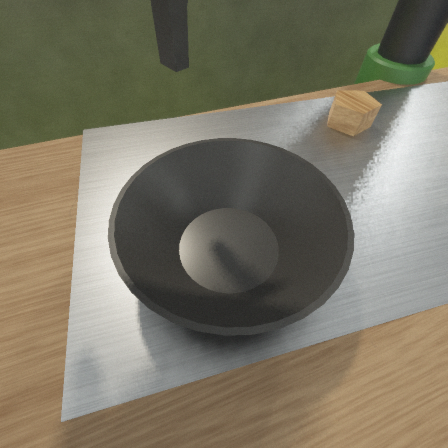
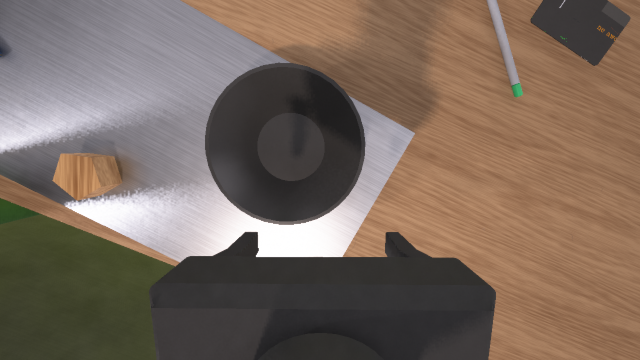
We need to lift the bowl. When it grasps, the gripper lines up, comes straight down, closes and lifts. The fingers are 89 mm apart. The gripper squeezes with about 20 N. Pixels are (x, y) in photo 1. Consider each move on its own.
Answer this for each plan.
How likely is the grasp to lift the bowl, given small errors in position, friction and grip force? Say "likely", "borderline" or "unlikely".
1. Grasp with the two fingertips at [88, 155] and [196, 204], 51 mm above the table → unlikely
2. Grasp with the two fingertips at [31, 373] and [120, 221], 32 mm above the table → unlikely
